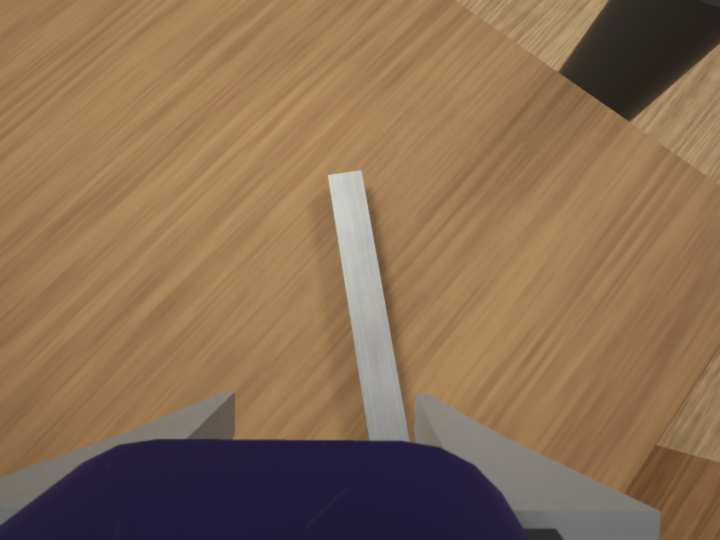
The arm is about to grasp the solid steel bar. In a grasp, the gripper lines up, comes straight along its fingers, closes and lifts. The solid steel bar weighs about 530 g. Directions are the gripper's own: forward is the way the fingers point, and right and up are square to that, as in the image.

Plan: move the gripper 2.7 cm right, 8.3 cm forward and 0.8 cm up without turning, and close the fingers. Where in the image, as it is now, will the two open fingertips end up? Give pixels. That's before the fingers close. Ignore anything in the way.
(330, 340) and (442, 341)

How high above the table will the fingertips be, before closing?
0.9 cm

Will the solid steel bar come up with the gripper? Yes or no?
Yes
